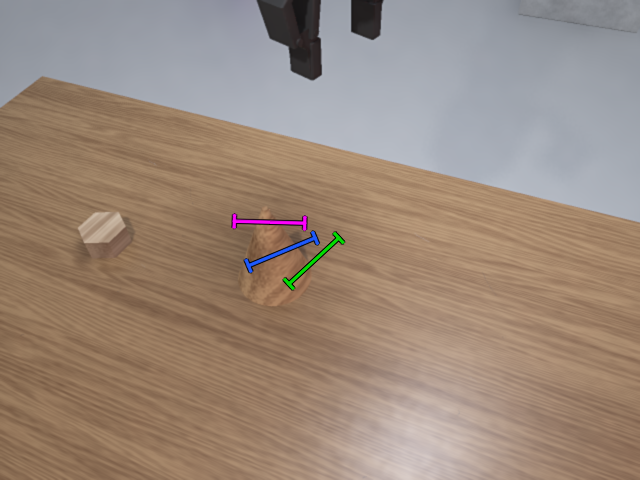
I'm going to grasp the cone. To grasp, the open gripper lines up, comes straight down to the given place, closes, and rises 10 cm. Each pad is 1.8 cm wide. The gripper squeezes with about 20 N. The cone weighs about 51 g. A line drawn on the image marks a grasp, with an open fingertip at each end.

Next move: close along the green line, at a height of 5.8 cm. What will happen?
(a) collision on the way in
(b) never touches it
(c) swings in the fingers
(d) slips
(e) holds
b
